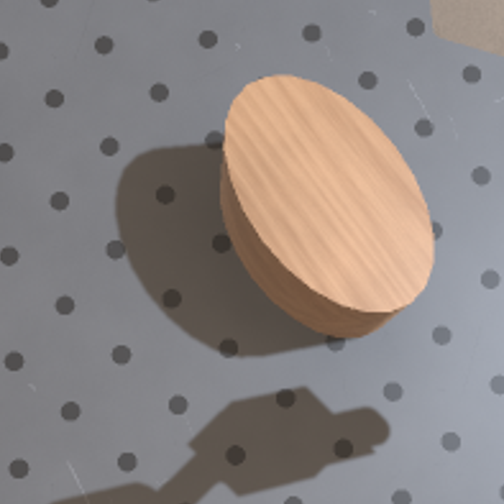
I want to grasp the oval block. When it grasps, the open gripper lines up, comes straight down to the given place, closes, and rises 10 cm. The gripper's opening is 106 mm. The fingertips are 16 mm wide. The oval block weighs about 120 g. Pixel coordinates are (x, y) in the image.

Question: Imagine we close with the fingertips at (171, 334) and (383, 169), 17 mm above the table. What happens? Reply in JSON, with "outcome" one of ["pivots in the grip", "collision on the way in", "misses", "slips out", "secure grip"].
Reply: {"outcome": "secure grip"}
